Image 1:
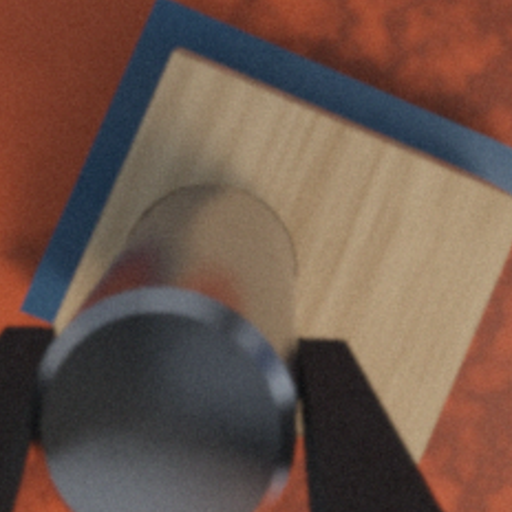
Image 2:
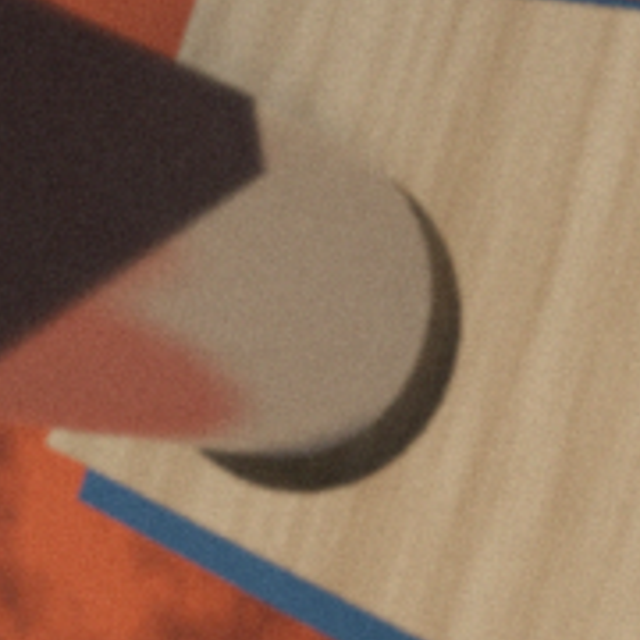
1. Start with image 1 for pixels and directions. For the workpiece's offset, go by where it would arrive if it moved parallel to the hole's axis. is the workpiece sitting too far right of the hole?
yes
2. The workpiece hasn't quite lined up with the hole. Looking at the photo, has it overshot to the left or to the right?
It has overshot to the right.
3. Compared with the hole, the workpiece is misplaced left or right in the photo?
Right
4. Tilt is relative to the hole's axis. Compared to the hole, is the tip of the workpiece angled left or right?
Right.
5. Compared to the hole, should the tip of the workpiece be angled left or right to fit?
Left.
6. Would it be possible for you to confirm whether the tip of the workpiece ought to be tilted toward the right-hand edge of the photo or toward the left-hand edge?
It ought to be tilted toward the left-hand edge.
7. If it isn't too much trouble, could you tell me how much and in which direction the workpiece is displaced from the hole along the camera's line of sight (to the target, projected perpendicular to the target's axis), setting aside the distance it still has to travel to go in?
2 mm toward the camera
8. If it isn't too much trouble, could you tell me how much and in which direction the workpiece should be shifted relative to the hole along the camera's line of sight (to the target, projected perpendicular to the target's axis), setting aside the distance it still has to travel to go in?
2 mm away from the camera
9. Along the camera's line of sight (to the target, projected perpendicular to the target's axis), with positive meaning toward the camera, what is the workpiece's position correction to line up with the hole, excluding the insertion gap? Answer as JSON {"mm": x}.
{"mm": -2}
